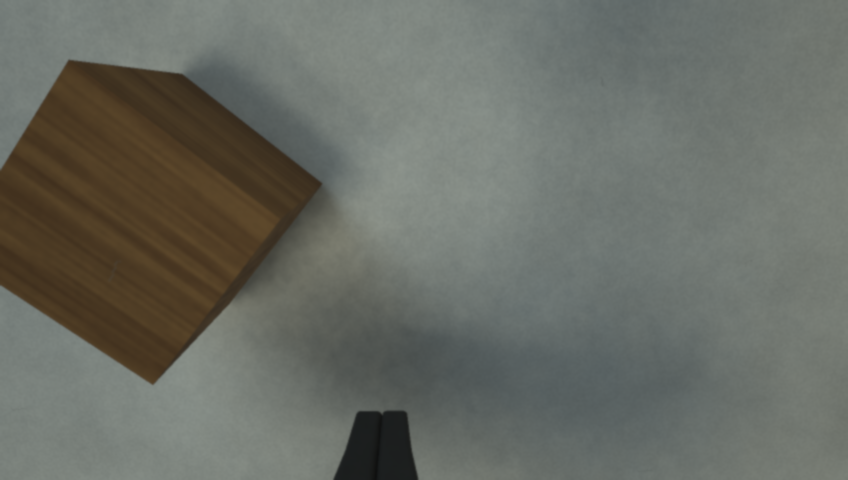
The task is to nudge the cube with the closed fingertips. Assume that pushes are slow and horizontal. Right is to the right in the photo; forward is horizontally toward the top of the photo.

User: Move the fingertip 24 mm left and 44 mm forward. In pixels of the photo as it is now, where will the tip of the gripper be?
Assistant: (247, 220)

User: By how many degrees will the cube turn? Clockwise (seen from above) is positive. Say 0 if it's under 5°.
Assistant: -21

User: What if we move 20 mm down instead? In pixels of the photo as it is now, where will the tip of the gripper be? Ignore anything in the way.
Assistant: (388, 378)

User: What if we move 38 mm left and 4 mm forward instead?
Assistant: (198, 413)
